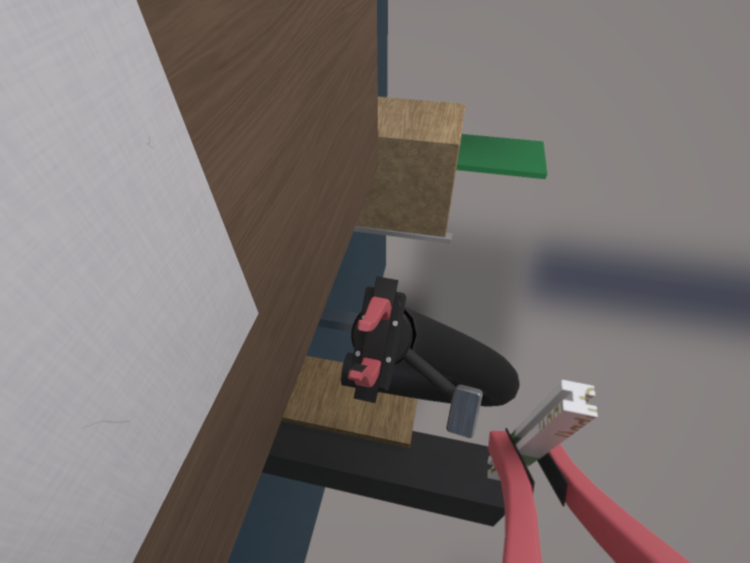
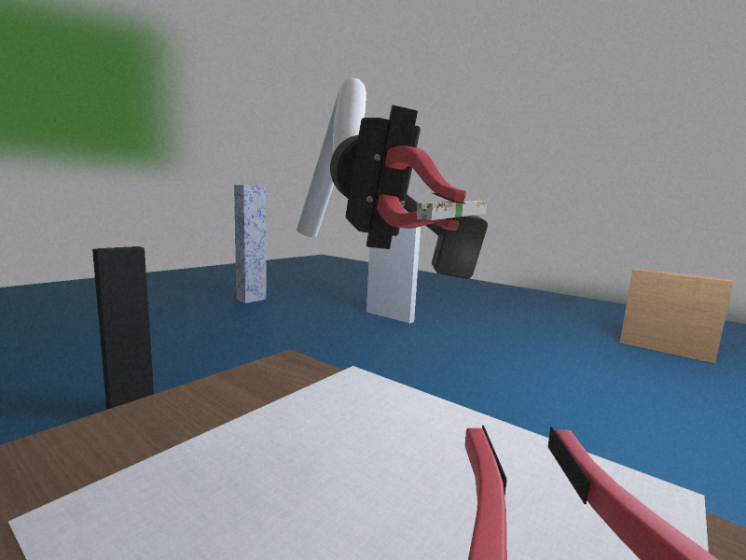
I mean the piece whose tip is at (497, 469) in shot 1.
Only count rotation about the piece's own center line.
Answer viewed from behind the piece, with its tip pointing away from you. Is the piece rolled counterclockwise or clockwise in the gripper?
clockwise

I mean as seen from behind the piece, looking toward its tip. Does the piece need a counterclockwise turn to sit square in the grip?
yes
